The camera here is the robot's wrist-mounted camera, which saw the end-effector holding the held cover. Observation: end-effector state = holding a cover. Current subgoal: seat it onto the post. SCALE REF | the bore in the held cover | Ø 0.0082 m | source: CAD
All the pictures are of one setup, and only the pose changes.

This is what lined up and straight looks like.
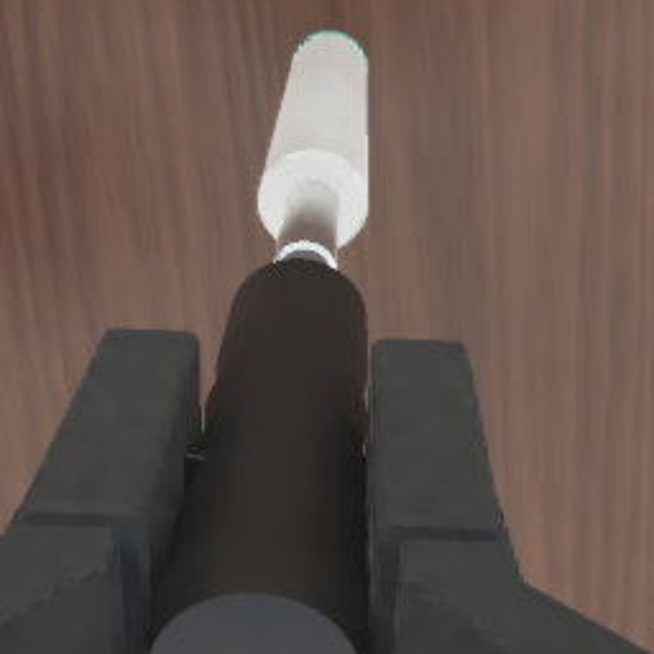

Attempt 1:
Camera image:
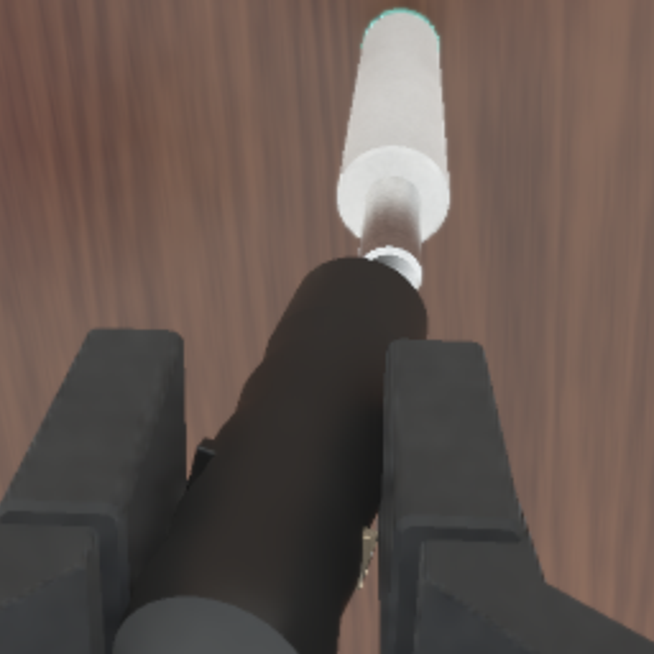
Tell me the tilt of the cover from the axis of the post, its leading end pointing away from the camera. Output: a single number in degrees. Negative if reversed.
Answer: 1
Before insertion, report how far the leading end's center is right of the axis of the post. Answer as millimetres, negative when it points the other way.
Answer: -2.9
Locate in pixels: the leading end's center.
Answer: [359, 318]
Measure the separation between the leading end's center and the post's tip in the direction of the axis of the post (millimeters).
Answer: 10.5 mm

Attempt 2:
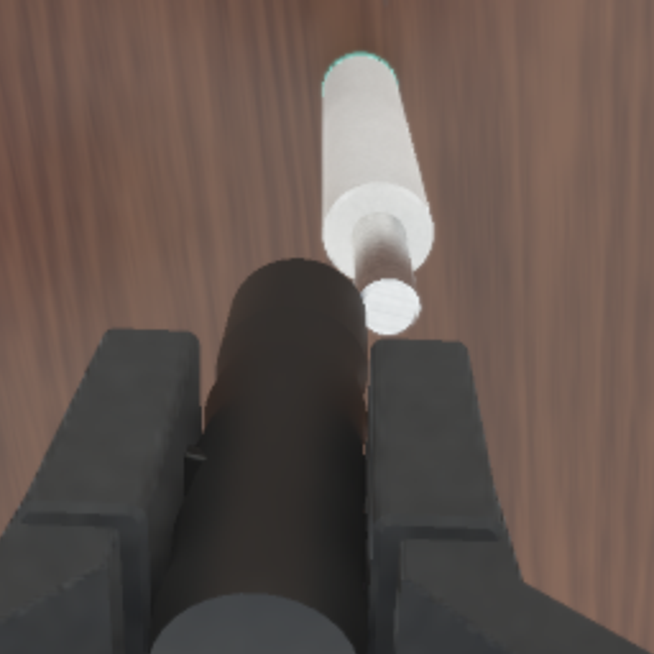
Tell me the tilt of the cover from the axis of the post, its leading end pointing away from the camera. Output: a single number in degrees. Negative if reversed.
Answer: 0
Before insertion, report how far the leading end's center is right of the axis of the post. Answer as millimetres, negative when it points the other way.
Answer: -10.2
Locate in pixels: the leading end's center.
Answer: [298, 319]
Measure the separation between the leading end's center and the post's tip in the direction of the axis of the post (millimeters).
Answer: 10.2 mm

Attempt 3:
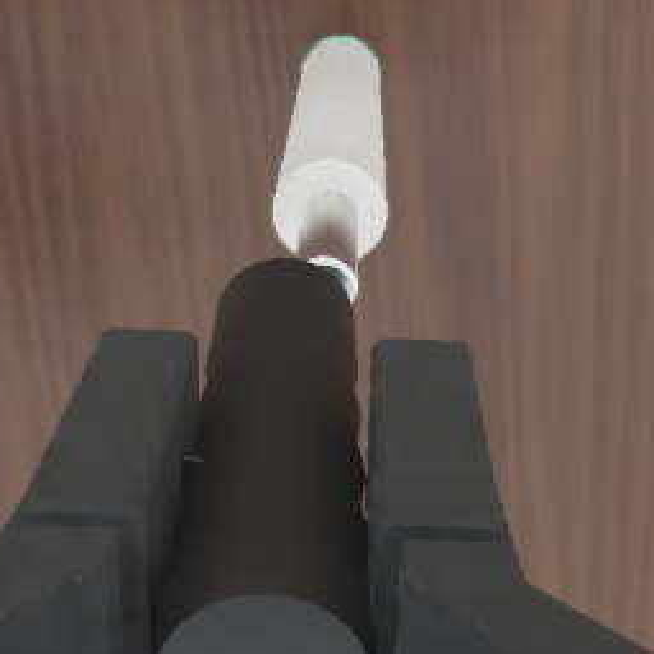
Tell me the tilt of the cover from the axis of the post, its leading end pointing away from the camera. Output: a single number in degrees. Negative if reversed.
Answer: 0
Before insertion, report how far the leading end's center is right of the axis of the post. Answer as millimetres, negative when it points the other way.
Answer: -3.9
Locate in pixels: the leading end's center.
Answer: [285, 318]
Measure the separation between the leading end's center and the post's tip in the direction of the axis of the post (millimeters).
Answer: 6.9 mm

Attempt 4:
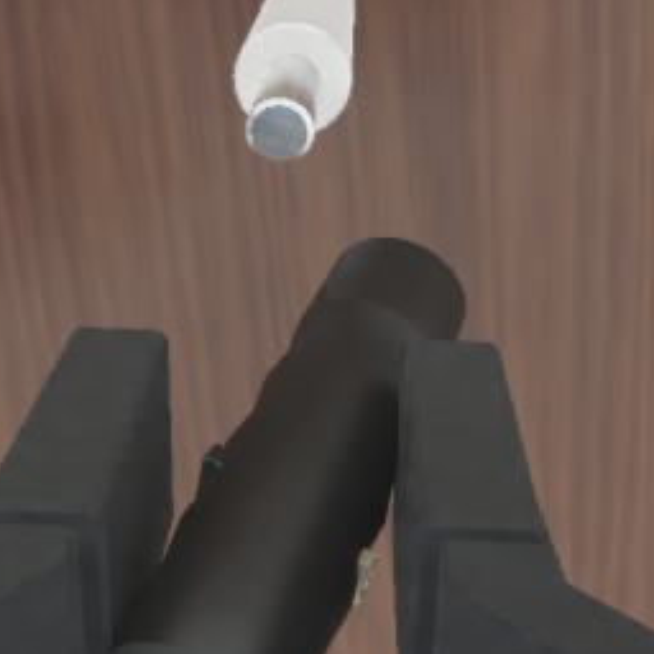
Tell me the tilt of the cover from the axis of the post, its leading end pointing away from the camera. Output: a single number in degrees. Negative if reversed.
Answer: -12
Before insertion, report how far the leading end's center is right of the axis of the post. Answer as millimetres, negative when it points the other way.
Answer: 13.9
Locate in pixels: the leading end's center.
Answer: [397, 295]
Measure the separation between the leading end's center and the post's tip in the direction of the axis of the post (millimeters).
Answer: 11.5 mm

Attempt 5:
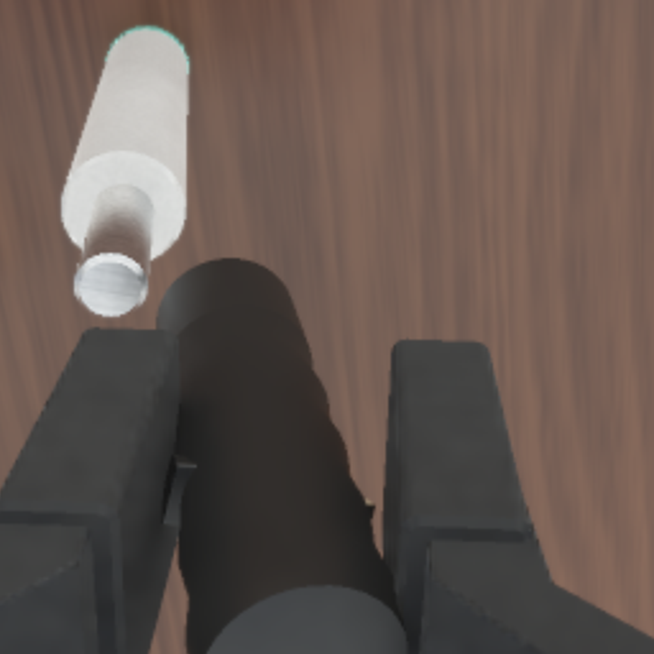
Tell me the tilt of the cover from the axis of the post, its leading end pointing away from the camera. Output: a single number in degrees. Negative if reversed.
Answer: 0
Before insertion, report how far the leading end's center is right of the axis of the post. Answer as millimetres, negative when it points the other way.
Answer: 12.2
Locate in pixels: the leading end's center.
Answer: [225, 319]
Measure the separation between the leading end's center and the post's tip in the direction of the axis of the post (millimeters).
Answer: 0.7 mm

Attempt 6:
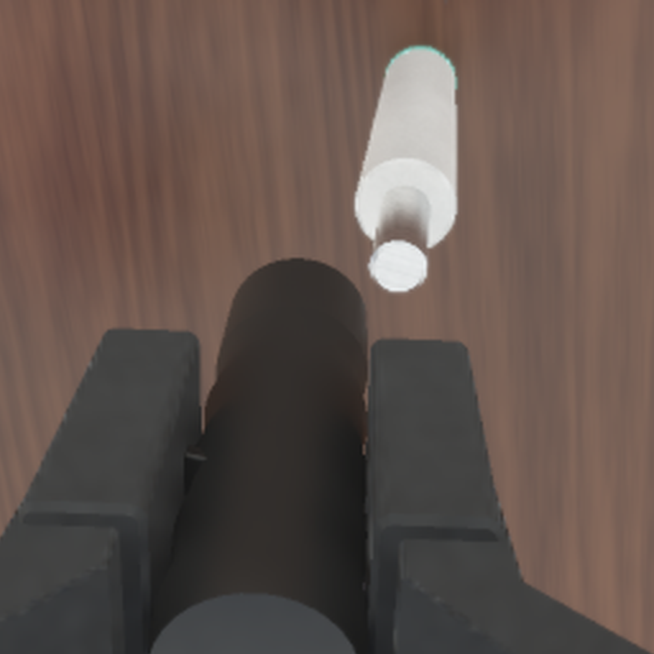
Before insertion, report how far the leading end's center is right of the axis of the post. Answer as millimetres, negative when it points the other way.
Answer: -10.4
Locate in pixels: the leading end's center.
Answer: [298, 319]
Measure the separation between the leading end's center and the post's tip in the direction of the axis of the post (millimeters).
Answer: 25.1 mm

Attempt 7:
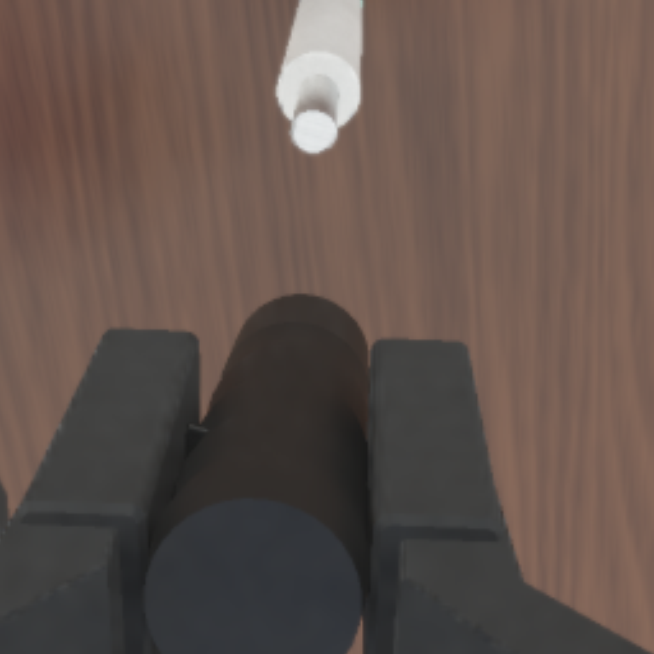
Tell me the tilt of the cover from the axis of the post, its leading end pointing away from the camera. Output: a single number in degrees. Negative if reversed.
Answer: 14
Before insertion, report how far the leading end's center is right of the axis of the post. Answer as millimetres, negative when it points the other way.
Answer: 2.0
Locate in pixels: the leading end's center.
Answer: [301, 359]
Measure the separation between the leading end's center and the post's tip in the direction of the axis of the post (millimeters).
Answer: 63.4 mm
